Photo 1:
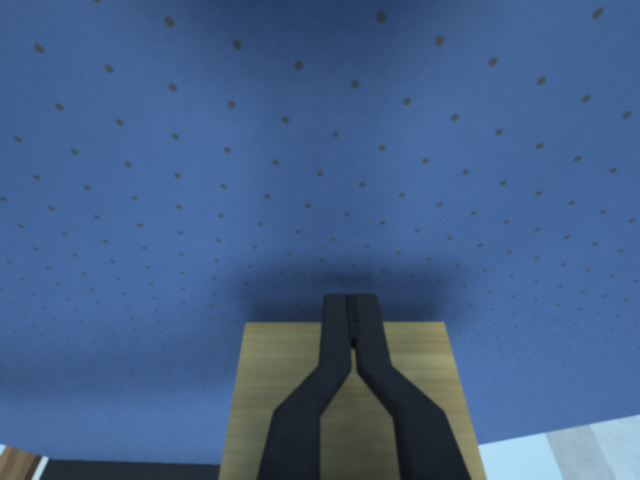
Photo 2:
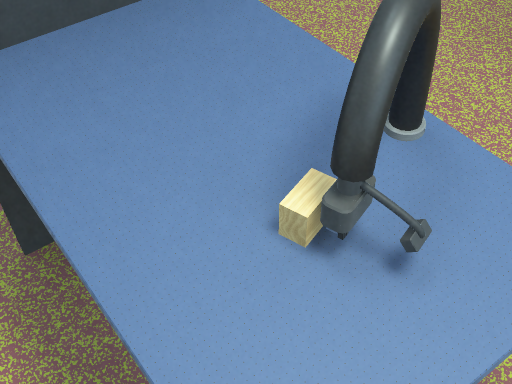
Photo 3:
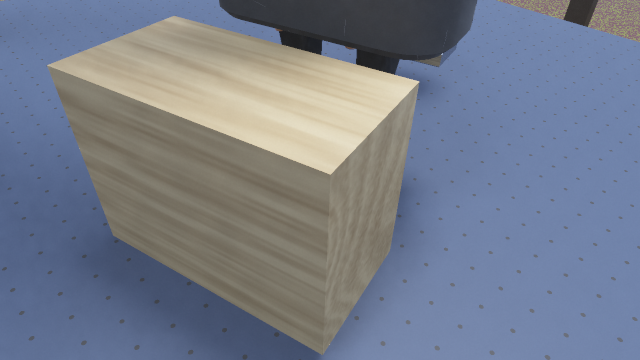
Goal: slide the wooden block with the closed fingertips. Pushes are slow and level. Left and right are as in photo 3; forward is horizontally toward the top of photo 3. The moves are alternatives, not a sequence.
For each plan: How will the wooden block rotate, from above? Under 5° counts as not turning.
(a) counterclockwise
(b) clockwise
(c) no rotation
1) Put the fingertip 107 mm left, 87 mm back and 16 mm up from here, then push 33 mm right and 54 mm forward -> b
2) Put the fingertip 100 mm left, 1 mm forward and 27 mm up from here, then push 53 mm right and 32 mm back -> b
